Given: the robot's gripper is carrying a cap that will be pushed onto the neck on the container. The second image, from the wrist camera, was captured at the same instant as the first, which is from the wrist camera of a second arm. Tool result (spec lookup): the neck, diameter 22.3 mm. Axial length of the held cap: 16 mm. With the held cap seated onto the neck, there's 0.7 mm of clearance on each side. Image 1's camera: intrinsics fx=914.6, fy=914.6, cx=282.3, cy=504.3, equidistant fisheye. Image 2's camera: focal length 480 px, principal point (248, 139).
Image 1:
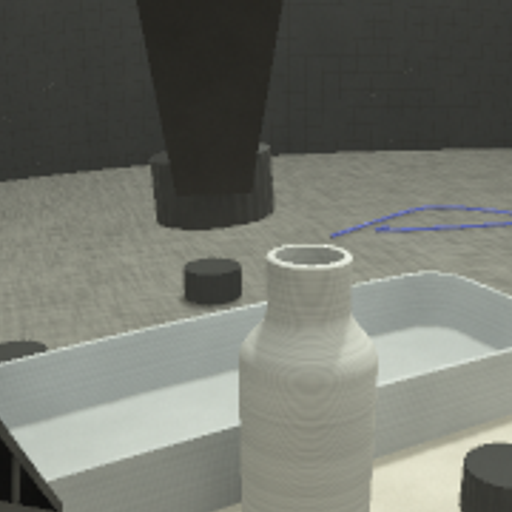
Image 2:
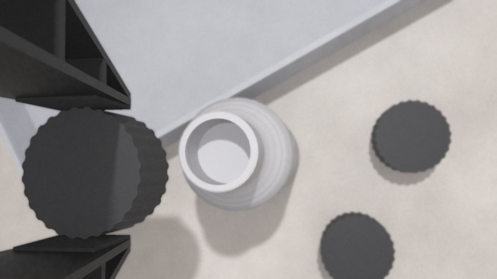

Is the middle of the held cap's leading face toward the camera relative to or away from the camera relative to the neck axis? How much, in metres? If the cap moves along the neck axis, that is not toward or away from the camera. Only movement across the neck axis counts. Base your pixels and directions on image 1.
0.0065 m toward
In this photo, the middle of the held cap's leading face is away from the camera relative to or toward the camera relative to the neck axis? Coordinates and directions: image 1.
toward
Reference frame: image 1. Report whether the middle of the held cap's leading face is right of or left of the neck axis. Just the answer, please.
left
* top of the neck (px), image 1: (309, 255)
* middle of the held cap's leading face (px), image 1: (215, 214)
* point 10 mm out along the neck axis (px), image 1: (310, 217)
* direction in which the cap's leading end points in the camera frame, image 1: [0.07, 0.85, 0.53]
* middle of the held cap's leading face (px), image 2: (114, 171)
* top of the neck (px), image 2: (217, 151)
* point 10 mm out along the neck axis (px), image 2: (209, 150)
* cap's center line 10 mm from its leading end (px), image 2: (93, 172)
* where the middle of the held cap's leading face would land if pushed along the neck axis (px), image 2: (133, 171)
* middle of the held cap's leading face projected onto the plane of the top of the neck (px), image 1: (217, 263)
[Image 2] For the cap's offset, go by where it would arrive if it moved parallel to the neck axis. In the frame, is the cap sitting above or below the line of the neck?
Below
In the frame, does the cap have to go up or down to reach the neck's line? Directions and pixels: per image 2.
It has to go up in the frame.
